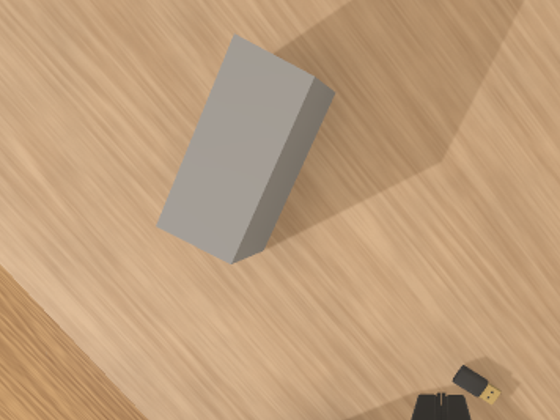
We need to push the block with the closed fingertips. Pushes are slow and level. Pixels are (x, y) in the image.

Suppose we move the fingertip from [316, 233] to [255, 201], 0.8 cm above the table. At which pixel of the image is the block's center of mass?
[250, 155]

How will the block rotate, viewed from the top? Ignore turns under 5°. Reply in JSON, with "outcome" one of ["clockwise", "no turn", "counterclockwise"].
{"outcome": "clockwise"}
